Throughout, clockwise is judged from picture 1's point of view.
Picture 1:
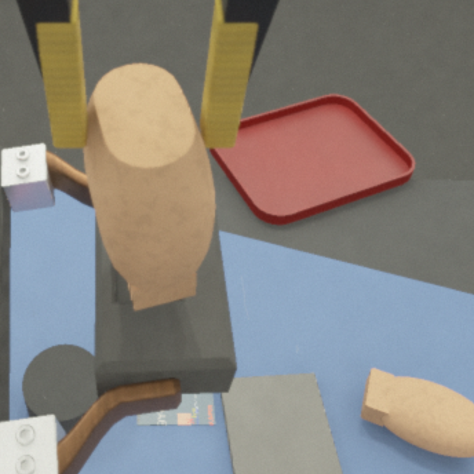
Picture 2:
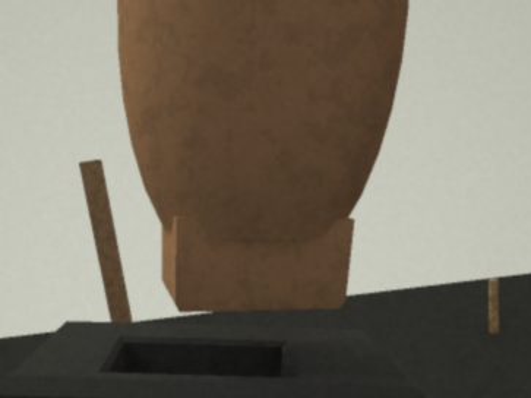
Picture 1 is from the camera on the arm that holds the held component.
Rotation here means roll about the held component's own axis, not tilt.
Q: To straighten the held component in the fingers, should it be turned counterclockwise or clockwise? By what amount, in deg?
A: 14° clockwise
